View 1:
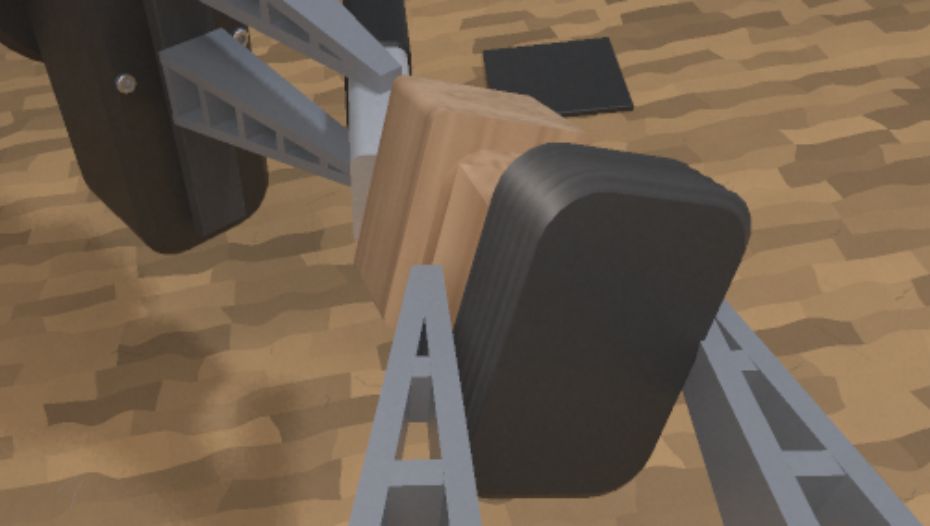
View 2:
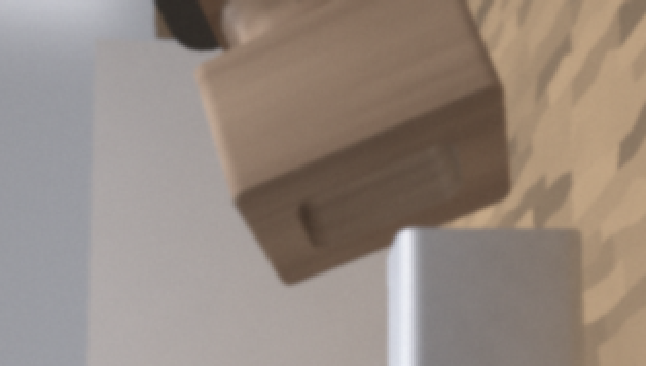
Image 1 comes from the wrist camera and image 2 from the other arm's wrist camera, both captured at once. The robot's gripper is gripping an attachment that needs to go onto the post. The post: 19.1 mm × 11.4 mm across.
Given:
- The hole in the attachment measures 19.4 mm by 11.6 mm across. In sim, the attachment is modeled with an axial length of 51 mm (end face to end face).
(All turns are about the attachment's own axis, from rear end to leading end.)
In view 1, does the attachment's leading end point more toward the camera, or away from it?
Away

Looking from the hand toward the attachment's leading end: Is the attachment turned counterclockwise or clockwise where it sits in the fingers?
Clockwise

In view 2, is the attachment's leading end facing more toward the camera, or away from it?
Toward
